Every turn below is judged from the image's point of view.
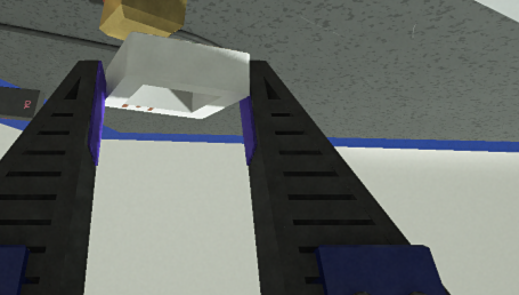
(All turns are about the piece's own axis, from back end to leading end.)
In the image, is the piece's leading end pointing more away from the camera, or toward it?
away

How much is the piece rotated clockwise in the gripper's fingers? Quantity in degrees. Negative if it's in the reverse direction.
19

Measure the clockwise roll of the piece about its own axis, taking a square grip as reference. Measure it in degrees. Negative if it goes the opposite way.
19
